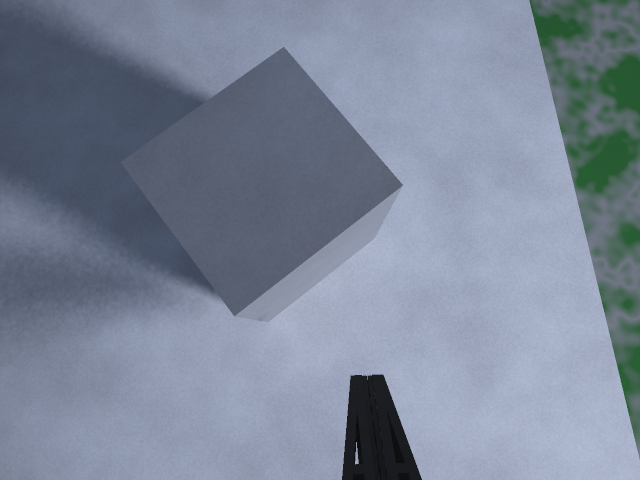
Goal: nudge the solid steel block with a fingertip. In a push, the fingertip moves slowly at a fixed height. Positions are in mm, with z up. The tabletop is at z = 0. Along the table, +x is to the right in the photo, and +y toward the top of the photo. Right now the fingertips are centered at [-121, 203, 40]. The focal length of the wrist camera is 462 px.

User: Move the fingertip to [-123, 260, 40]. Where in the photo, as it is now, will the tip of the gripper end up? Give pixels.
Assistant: [357, 193]

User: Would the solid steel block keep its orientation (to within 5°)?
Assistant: No.
